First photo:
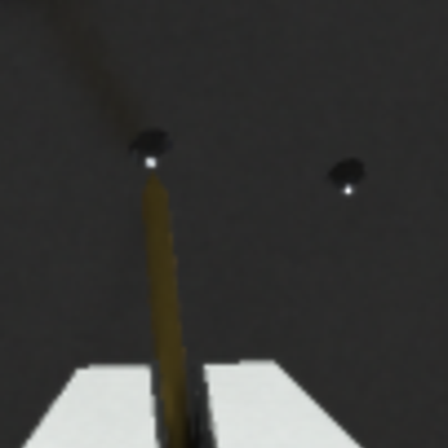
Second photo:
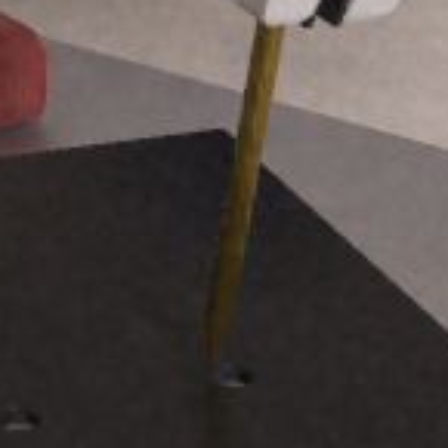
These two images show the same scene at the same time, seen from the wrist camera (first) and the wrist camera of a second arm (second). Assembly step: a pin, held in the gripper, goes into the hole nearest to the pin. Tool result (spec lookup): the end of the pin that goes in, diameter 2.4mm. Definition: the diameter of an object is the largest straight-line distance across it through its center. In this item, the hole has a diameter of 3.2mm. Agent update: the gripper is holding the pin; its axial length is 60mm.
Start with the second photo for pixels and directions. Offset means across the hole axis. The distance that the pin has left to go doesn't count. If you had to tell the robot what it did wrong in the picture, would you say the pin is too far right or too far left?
I'd say it's too far left.
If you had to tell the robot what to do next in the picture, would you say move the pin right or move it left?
I'd say move it right.
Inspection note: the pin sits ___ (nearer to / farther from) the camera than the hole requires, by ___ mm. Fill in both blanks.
Farther from, 1.9 mm
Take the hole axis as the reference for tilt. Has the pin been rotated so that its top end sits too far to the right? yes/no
yes
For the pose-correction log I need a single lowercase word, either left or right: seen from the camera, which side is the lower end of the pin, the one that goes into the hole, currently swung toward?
left
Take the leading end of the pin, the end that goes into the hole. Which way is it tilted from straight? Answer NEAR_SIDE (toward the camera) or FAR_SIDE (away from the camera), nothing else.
NEAR_SIDE
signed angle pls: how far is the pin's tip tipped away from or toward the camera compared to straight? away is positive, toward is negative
-4°
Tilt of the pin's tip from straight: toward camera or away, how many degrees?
Toward, 4°
